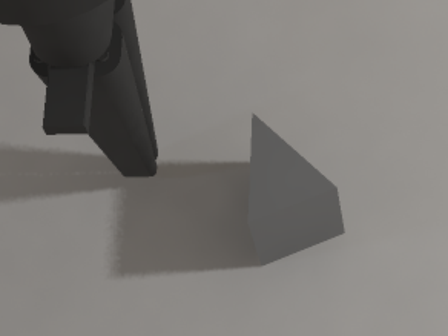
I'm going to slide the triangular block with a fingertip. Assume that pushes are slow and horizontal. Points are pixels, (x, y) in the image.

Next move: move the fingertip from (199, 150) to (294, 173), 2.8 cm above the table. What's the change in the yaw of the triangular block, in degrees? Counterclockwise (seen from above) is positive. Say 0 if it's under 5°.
-41
